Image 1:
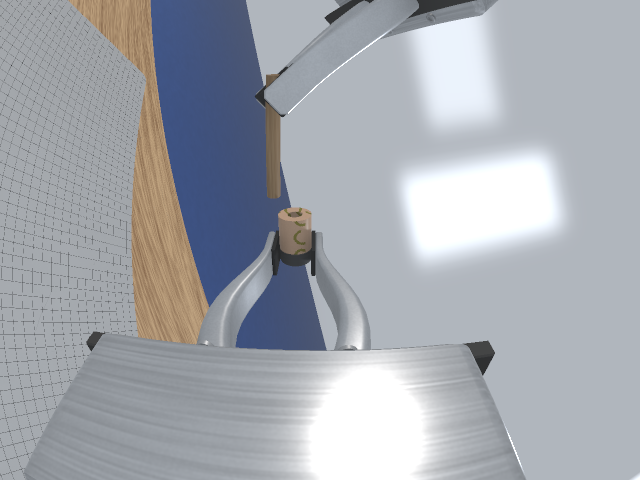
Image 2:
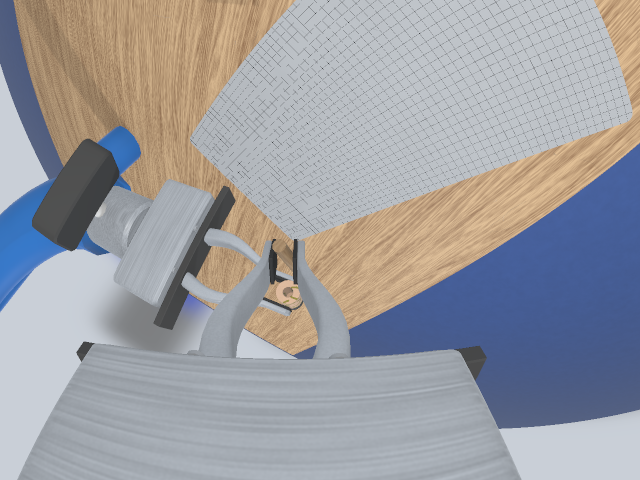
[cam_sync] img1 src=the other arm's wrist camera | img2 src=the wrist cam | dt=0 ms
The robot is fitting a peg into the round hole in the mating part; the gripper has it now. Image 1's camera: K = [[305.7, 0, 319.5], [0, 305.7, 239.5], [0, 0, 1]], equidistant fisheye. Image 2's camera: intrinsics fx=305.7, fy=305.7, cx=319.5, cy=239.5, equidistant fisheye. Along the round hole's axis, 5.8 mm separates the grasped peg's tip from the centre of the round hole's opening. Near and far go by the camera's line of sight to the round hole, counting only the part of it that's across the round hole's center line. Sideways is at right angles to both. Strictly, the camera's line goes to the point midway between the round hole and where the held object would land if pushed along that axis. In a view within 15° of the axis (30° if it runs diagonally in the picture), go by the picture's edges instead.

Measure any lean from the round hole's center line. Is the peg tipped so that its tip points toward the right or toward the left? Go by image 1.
Its tip points toward the left.
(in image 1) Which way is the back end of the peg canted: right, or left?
It's canted right.
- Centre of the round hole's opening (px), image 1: (294, 214)
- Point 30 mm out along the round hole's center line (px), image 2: (279, 279)
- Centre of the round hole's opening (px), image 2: (287, 291)
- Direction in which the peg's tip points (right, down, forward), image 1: [-0.06, 0.81, 0.58]
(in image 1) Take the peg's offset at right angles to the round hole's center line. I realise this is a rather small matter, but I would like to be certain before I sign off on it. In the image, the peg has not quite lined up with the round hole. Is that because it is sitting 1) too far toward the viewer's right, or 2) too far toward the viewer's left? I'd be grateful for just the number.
2
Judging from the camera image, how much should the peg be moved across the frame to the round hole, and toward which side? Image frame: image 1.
9.6 mm toward the right
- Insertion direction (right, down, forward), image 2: [0.05, 0.39, 0.92]
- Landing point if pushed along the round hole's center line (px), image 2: (306, 281)
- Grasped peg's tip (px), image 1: (273, 195)
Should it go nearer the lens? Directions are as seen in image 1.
Yes
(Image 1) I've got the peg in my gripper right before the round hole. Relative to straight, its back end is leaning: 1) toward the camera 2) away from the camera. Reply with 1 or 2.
1
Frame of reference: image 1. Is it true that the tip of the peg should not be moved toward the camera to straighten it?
No
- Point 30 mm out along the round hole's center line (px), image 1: (293, 149)
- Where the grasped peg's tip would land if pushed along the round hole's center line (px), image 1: (274, 206)
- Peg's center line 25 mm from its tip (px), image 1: (273, 145)
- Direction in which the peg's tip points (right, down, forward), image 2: [0.17, 0.38, 0.91]
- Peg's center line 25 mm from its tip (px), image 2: (295, 266)
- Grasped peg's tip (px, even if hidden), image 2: (305, 278)
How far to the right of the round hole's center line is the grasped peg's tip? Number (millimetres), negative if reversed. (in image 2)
13.5
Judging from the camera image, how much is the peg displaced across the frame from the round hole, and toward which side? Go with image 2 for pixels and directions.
13.5 mm toward the right
